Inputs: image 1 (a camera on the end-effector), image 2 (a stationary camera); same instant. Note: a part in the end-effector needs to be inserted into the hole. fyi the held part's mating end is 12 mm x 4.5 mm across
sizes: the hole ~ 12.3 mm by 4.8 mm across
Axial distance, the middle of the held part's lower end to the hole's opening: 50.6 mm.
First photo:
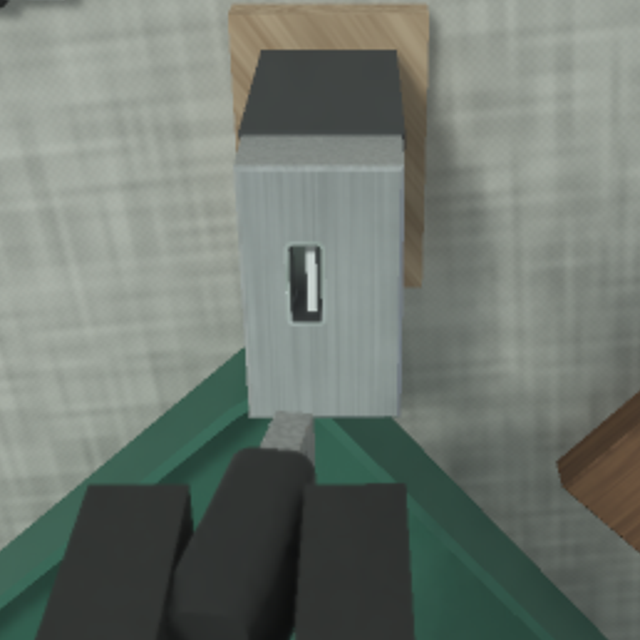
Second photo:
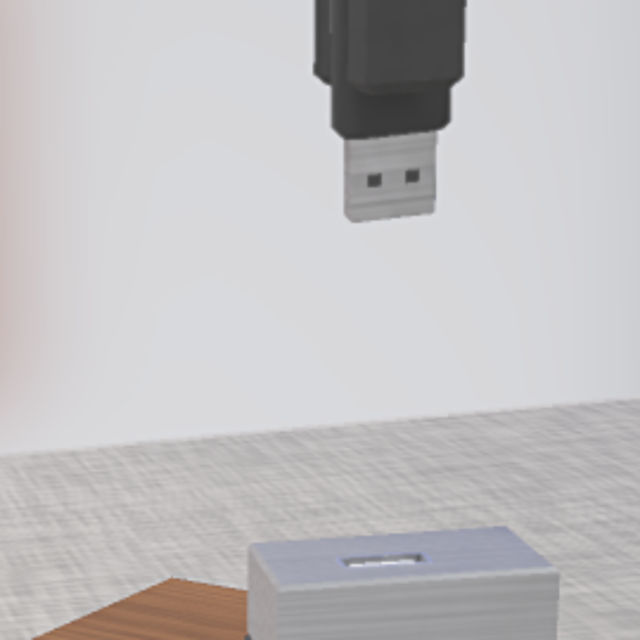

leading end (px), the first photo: (296, 457)
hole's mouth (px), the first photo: (305, 284)
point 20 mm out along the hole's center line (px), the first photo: (300, 342)
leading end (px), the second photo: (389, 214)
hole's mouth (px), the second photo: (383, 560)
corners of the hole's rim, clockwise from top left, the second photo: (339, 558), (420, 553), (428, 561), (346, 567)
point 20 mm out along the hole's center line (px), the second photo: (386, 429)
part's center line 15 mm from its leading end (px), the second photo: (390, 106)
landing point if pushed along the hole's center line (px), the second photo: (382, 558)
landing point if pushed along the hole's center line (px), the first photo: (310, 284)

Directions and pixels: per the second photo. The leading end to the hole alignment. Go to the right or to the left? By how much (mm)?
right, 0.2 mm

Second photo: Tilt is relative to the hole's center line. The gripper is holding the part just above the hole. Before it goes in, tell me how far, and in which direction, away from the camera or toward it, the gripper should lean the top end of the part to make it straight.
9 degrees, away from the camera

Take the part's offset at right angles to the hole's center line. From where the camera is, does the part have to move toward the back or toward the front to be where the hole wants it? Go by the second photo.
front

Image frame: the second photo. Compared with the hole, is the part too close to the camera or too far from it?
Too far

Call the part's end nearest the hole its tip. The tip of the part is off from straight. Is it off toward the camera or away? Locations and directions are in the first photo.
away

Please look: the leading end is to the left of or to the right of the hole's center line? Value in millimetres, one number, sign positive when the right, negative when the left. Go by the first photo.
+0.8

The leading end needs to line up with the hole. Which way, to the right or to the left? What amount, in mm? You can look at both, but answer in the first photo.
left, 0.8 mm
